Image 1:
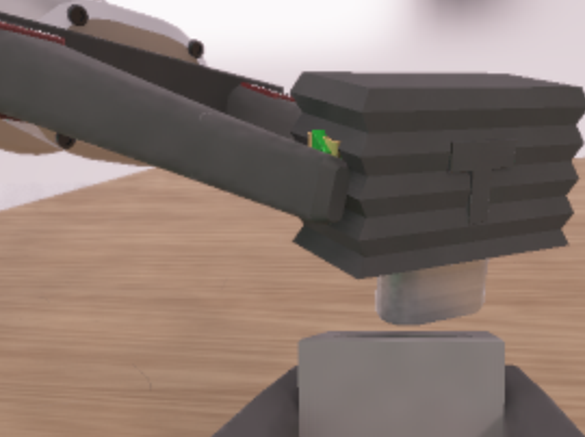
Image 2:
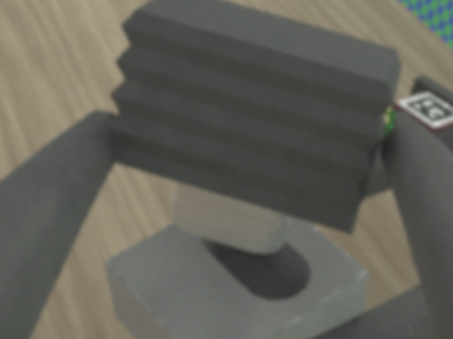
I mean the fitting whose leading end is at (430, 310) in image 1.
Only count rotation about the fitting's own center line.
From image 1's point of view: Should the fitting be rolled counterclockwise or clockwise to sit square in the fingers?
Counterclockwise
